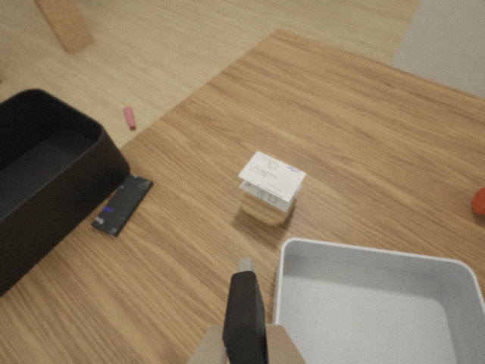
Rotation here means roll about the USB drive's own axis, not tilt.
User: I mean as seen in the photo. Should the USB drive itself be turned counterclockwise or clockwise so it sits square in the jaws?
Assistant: clockwise

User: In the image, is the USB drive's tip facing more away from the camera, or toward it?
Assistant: away
